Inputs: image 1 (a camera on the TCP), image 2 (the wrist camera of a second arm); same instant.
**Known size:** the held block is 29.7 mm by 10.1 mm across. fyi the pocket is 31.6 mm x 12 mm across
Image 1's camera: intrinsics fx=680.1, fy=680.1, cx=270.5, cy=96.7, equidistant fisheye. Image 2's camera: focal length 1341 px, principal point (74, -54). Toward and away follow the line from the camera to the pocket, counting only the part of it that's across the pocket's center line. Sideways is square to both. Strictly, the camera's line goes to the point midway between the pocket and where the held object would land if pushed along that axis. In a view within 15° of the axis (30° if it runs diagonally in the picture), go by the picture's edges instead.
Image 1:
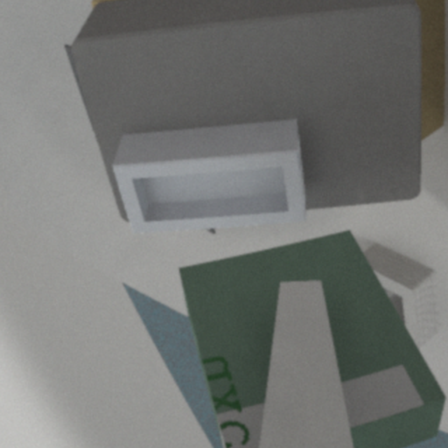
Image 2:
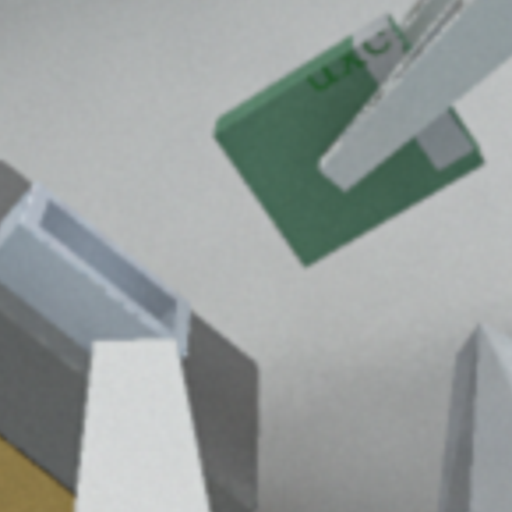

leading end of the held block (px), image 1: (267, 270)
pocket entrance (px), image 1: (210, 195)
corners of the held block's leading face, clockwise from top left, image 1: (178, 267), (349, 229), (348, 271), (186, 308)
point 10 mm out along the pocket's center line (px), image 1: (206, 227)
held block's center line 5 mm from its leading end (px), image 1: (275, 289)
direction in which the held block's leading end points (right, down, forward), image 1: [-0.27, -0.46, 0.84]
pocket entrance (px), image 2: (109, 264)
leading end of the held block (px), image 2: (259, 192)
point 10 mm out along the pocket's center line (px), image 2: (143, 227)
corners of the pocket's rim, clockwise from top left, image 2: (49, 198), (177, 301), (173, 332), (38, 225)
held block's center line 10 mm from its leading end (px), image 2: (305, 165)
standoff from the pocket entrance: 27.8 mm
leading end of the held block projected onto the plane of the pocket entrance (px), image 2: (165, 294)
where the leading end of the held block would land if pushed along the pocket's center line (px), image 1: (269, 173)
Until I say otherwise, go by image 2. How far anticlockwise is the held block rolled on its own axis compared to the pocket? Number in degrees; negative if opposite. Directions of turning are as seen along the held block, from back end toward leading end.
-4
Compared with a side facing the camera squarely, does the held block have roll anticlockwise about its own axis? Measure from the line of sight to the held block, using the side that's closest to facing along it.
yes
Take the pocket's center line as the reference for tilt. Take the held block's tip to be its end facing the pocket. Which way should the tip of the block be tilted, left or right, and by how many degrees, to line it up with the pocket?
Right, 15 degrees
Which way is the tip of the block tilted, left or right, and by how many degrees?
Left, 15 degrees
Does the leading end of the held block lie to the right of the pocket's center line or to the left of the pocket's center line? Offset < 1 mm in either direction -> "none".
right
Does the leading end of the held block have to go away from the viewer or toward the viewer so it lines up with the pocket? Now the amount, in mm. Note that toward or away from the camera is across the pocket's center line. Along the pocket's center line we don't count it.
toward, 7.6 mm
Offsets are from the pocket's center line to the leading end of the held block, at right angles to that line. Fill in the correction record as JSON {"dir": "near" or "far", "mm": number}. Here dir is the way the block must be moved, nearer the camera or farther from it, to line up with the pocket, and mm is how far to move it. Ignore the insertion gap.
{"dir": "near", "mm": 7.6}
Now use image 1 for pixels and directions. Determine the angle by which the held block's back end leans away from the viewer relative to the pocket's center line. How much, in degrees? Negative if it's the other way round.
-3
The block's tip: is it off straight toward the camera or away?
Away, by 3°.
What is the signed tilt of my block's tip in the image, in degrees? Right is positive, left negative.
-16°
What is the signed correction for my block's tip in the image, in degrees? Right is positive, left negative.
16°
